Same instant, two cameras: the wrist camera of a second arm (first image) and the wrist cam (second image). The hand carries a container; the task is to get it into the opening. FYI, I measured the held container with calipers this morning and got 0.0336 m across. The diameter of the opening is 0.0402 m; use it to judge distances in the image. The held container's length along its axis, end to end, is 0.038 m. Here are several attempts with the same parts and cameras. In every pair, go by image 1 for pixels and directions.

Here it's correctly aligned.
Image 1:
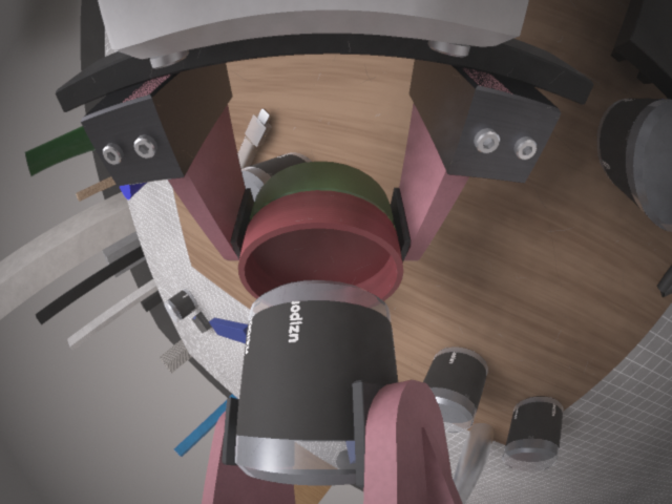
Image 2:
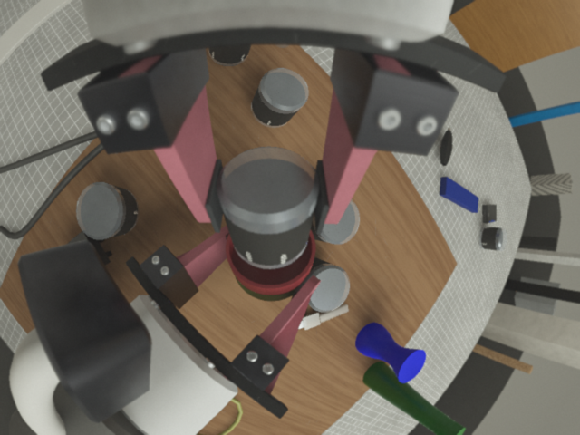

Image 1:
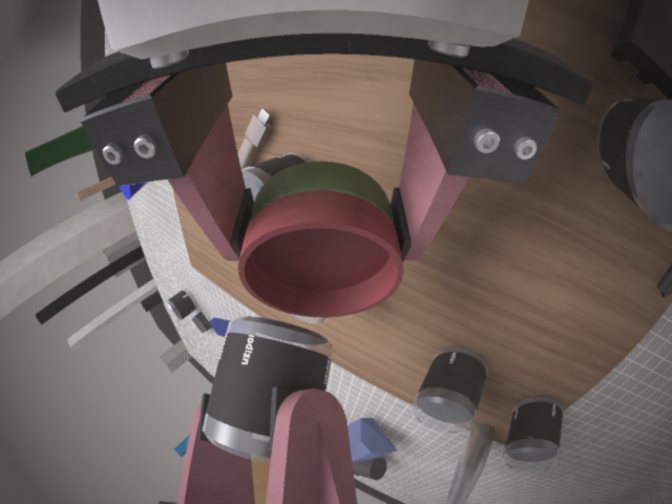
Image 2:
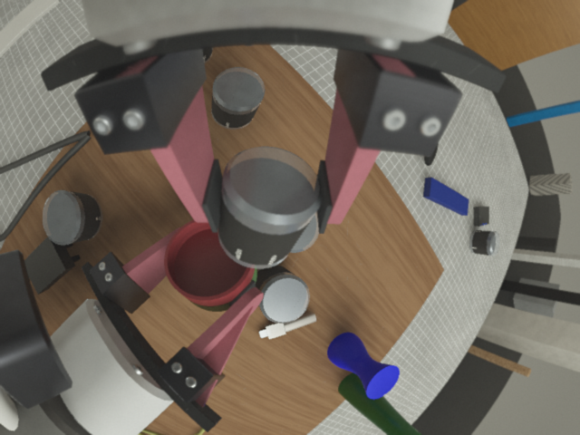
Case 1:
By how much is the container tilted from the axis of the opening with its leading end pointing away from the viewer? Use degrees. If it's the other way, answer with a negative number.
-10
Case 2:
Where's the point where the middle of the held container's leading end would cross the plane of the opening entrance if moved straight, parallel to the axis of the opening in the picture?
(283, 315)
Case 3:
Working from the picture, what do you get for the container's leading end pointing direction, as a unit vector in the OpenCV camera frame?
[0.16, -0.85, 0.49]
